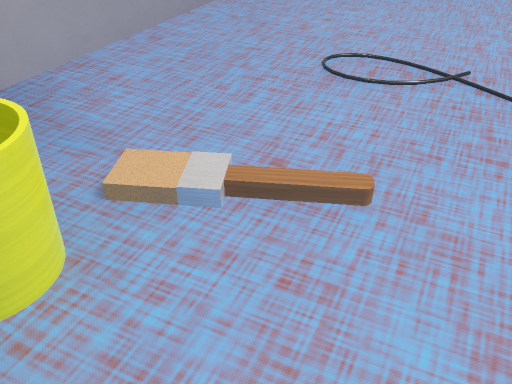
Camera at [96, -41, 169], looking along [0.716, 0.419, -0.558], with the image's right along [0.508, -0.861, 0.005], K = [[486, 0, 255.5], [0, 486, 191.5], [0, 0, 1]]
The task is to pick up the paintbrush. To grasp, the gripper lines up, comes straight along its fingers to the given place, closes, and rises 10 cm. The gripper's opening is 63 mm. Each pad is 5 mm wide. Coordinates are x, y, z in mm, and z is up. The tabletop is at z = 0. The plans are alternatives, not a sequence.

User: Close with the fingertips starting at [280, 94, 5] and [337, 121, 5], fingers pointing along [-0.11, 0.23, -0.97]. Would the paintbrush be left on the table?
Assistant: No.

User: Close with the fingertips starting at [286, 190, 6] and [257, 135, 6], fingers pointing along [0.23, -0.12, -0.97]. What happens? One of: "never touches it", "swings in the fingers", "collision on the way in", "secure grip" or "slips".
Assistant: slips

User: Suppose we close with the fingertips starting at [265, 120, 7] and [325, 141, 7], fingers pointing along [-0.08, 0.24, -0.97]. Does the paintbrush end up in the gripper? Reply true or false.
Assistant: true

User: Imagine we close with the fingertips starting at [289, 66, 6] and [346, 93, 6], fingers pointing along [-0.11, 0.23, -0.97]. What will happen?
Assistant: It's held firmly, and lifts cleanly.

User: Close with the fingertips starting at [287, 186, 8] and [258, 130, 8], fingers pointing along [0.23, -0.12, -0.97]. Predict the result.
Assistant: It slips out as the fingers close.

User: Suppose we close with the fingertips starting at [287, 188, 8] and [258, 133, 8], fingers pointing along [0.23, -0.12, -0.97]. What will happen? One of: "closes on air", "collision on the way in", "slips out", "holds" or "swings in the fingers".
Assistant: slips out

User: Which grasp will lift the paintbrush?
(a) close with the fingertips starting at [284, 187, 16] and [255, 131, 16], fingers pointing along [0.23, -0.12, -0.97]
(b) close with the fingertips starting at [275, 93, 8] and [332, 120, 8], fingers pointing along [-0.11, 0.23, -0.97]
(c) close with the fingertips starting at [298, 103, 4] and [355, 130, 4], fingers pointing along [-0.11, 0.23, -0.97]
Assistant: (b)

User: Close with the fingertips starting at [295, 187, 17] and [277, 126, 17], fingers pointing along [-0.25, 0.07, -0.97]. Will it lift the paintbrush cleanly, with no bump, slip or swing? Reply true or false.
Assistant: false

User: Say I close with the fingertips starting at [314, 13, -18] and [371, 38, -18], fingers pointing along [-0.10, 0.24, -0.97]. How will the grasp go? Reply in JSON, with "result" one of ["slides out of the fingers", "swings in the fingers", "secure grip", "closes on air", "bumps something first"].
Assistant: {"result": "bumps something first"}

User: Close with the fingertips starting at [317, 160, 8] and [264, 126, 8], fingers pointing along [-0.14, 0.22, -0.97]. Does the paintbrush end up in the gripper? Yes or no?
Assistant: Yes

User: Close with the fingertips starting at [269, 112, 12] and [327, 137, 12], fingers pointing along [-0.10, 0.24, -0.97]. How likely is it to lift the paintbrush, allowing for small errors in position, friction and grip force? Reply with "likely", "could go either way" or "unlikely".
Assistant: could go either way
